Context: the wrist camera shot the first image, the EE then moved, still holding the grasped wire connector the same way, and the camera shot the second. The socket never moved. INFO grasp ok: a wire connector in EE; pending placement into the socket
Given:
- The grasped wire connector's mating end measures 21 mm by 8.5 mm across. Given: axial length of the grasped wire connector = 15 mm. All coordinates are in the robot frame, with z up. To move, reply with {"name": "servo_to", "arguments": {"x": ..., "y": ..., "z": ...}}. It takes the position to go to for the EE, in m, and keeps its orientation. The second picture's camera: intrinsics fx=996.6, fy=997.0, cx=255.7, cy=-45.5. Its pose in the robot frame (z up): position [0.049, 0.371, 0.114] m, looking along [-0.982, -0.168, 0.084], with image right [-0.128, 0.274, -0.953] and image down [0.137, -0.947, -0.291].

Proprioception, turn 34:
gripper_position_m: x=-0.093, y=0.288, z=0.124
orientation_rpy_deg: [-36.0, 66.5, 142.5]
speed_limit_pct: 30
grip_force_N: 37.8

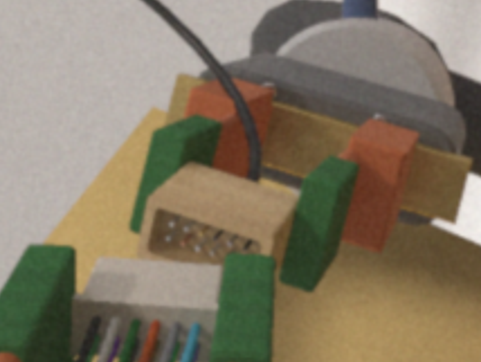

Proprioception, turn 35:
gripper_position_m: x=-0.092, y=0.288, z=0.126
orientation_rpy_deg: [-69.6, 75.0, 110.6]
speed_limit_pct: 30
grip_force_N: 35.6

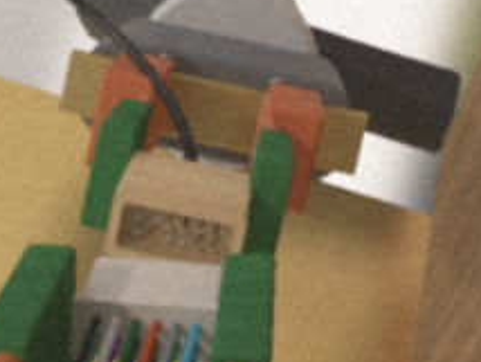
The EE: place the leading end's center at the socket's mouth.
{"name": "servo_to", "arguments": {"x": -0.116, "y": 0.285, "z": 0.128}}

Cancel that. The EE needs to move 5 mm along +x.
{"name": "servo_to", "arguments": {"x": -0.087, "y": 0.288, "z": 0.126}}
